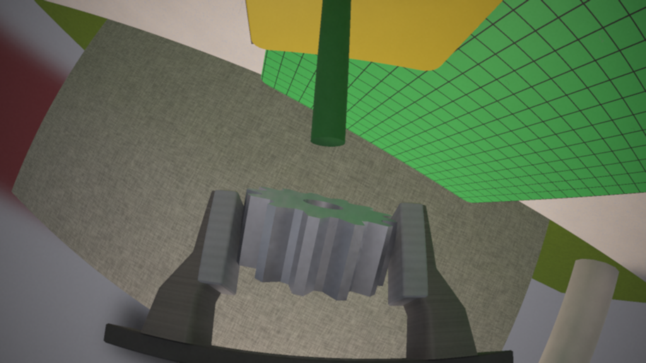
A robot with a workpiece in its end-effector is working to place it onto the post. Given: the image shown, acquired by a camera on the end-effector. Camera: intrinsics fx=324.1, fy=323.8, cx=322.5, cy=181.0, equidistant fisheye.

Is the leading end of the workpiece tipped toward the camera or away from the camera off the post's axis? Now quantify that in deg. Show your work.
If it were straight, the workpiece would be seen about 85° from end-on
It's seen about 98° from end-on
Its tail end leans 98 - 85 = 13° away from the camera, so its leading end points toward the camera
Answer: Toward, 13°
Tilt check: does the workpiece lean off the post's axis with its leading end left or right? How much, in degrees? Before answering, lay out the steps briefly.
Leading end at (323,204)
20 mm back along its center line: (310,262)
If it were straight, that would be at (319,266)
The difference has a component of 8.8 px left
At about 3.08 px/mm, that's 8.8 / 3.08 = 2.9 mm
Its tail end leans asin(2.9 / 20) = 8° that way, so its leading end points right
Answer: Right, 8°
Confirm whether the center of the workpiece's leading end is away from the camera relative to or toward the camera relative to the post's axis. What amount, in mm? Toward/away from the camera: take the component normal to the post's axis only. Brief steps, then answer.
Leading end at (323,204), post at (327,142)
Gap along the axis ≈ 19.0 mm
Pushed straight on, it lands at (327,146)
Its miss has a component of 4.7 px away from the camera
Scale that way ≈ 0.83 px/mm
Offset = 4.7 / 0.83 = 5.7 mm
Answer: Away, 5.7 mm
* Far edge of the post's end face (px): (327,146)
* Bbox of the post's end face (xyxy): [310, 137, 345, 146]
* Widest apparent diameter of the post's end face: 35 px
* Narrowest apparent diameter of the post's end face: 9 px
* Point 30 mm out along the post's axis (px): (321,238)
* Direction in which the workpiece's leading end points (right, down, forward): [0.21, -0.98, -0.07]
